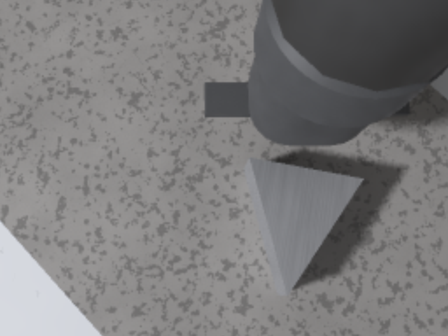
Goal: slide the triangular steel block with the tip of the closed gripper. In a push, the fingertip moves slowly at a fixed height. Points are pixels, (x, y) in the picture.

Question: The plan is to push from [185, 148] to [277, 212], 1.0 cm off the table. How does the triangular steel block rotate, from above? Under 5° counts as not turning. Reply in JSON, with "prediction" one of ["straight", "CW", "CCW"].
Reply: {"prediction": "CW"}
